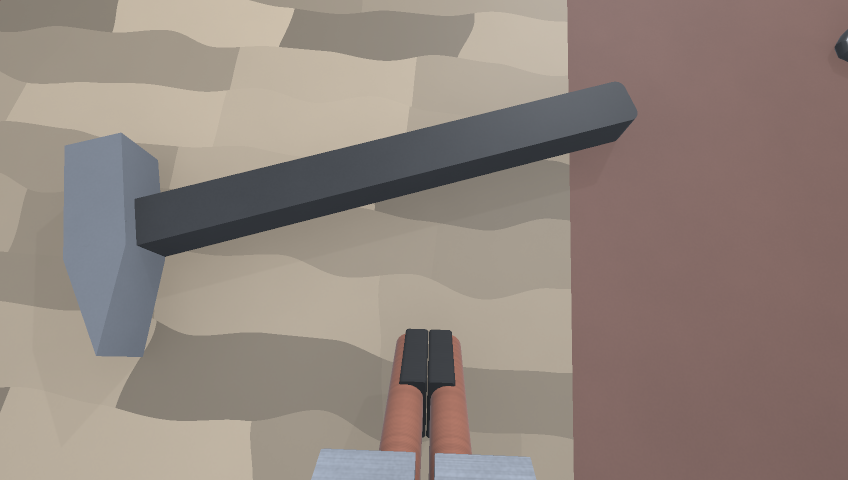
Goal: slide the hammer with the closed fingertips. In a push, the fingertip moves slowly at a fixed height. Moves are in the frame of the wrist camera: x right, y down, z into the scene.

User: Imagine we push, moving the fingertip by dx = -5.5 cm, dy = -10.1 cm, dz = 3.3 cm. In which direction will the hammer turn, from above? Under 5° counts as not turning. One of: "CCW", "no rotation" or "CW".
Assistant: CCW
